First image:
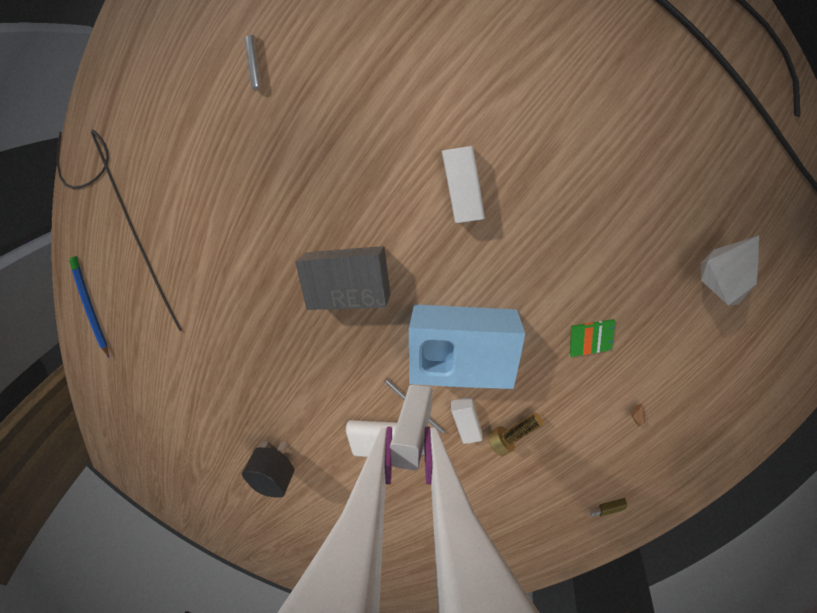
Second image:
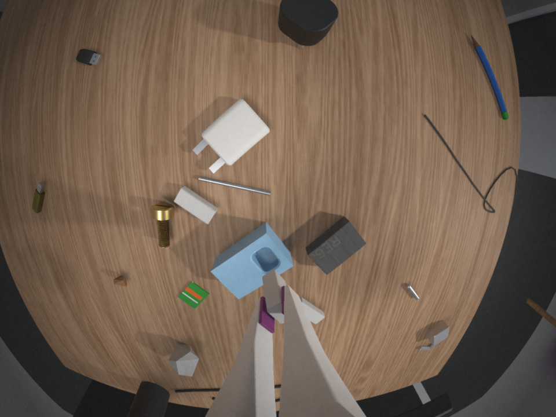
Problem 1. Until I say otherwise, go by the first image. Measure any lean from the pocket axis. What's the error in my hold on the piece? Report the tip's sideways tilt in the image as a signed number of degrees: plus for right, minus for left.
5°
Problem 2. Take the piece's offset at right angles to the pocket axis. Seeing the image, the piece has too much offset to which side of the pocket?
The left
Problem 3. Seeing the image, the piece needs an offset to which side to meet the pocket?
The right
